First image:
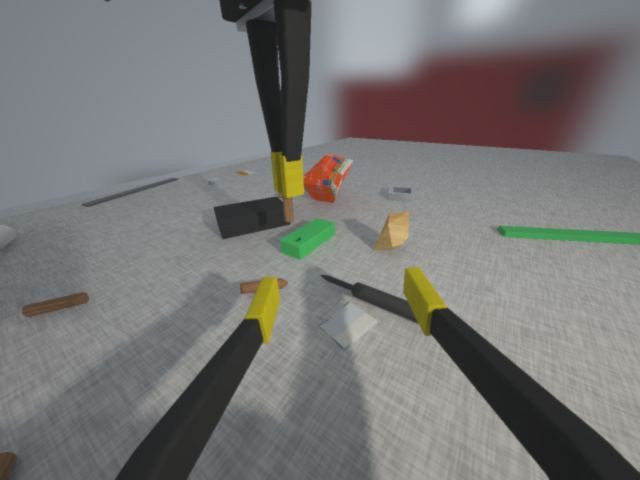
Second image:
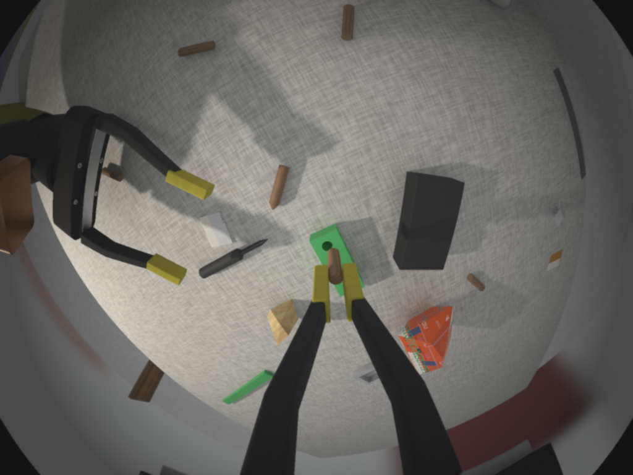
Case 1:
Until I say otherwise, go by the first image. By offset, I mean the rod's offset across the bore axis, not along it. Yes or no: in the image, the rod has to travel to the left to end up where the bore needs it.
No

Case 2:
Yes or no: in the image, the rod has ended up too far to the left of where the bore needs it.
Yes

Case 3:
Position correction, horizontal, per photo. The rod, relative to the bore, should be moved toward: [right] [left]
Right

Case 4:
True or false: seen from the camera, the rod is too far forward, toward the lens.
False
